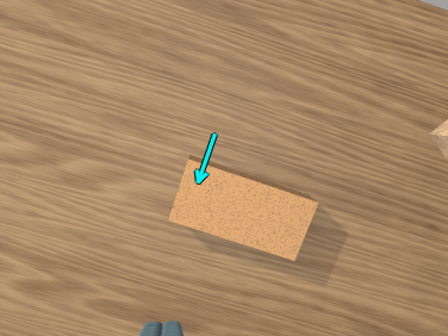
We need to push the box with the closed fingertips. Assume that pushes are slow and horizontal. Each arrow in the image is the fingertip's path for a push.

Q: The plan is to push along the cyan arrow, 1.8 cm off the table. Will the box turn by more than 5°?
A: Yes
